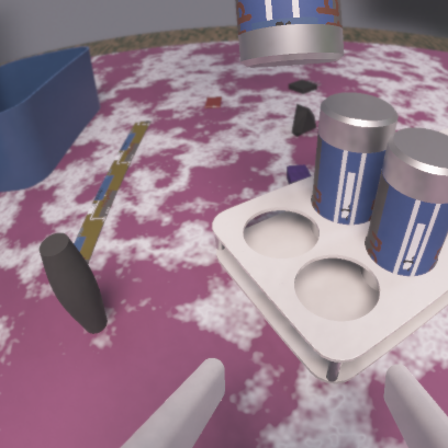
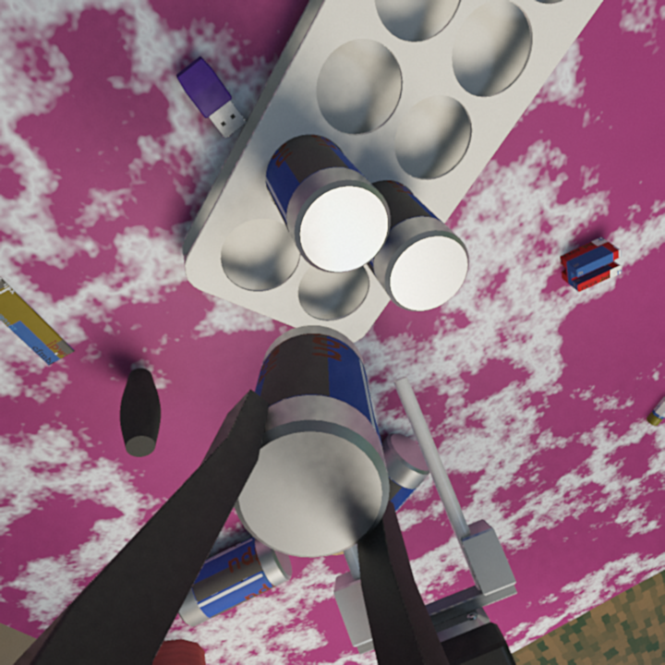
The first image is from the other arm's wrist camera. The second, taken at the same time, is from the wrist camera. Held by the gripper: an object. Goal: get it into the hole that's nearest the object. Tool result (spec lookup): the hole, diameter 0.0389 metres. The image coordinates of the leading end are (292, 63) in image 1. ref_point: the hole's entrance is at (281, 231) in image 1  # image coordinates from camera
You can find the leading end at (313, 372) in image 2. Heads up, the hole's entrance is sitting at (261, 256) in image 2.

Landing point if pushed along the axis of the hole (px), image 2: (269, 263)
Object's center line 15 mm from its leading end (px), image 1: (289, 24)
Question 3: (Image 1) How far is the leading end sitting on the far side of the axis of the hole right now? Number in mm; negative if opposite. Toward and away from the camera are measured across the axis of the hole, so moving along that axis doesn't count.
-5.3
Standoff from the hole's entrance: 88.3 mm
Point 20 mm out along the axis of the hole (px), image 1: (282, 199)
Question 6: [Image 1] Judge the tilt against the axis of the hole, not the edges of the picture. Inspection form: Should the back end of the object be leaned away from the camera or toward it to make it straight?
The back end should be leaned 21° toward the camera.
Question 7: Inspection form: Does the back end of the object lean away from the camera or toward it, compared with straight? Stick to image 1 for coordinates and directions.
The back end leans 21° away from the camera.
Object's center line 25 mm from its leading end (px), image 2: (312, 401)
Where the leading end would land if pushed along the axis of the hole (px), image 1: (285, 238)
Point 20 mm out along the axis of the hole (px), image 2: (268, 276)
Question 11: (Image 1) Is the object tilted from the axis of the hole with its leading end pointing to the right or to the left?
Right
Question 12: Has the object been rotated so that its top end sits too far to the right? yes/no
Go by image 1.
no
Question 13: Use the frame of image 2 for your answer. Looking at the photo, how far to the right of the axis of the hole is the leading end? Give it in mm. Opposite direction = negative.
2.7
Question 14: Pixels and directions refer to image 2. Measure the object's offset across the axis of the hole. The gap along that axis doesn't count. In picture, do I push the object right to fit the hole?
No
